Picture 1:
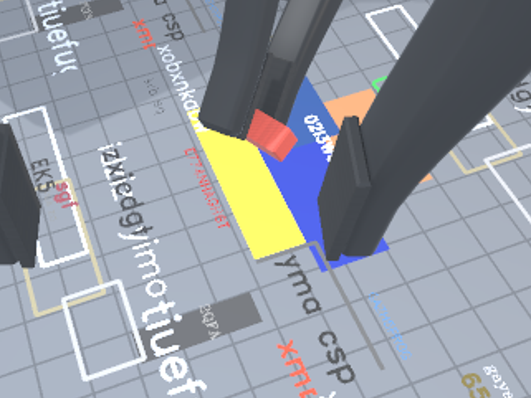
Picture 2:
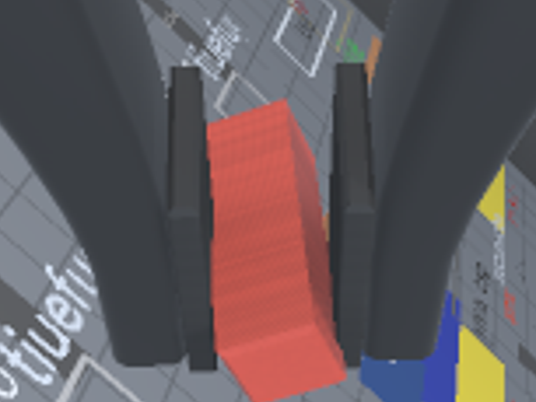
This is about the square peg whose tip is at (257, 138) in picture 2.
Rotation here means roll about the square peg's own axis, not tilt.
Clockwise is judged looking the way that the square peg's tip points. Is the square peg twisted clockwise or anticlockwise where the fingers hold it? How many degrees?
Anticlockwise, 19.4°
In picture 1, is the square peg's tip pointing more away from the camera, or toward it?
Toward
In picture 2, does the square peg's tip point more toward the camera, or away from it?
Away
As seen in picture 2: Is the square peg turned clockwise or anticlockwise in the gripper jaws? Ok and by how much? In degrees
Anticlockwise, 19.4°
